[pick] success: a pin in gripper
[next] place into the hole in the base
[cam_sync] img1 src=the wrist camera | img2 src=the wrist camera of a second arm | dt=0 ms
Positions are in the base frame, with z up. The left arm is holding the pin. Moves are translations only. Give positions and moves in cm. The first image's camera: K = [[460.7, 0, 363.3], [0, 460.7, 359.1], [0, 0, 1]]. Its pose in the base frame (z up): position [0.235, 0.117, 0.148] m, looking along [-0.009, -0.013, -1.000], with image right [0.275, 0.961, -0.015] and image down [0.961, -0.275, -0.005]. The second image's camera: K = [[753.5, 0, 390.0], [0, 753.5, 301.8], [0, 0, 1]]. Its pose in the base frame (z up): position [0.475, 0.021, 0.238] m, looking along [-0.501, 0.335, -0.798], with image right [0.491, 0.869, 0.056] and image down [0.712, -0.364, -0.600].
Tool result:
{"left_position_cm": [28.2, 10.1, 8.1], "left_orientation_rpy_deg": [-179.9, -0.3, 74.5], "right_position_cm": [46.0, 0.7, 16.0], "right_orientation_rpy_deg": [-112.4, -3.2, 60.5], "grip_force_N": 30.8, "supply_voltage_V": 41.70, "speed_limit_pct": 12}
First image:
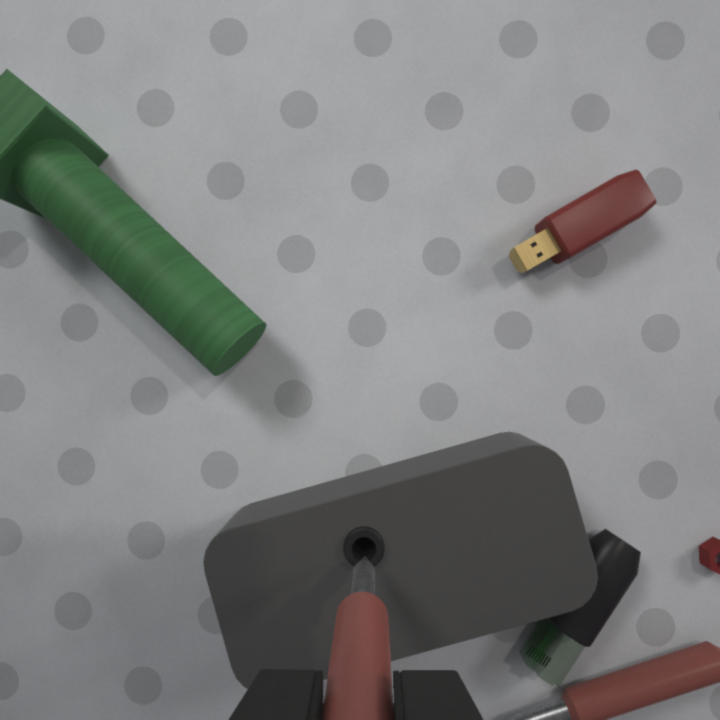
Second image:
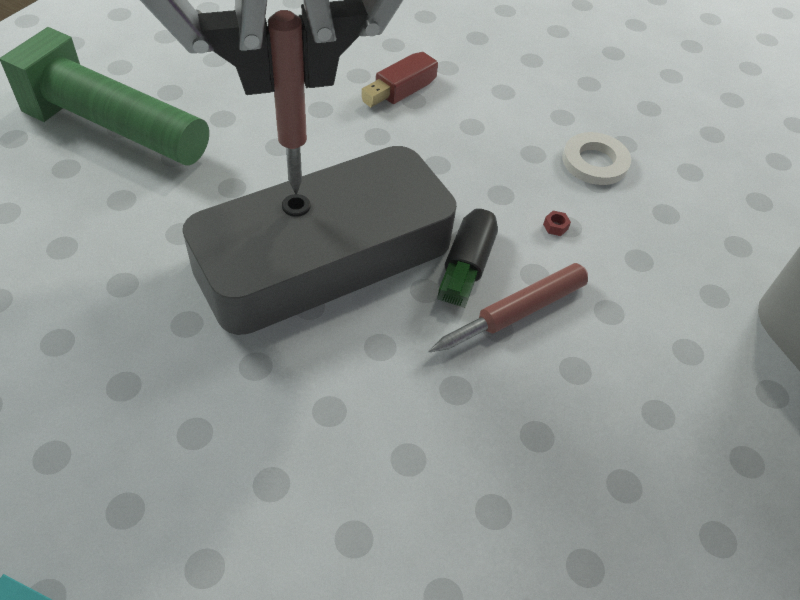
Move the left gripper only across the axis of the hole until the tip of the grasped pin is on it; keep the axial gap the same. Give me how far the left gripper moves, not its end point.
[0.0, 0.0, 0.0]
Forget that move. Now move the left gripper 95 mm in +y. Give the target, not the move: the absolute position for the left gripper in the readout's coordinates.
[28.2, 19.6, 8.1]
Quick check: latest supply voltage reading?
41.70 V
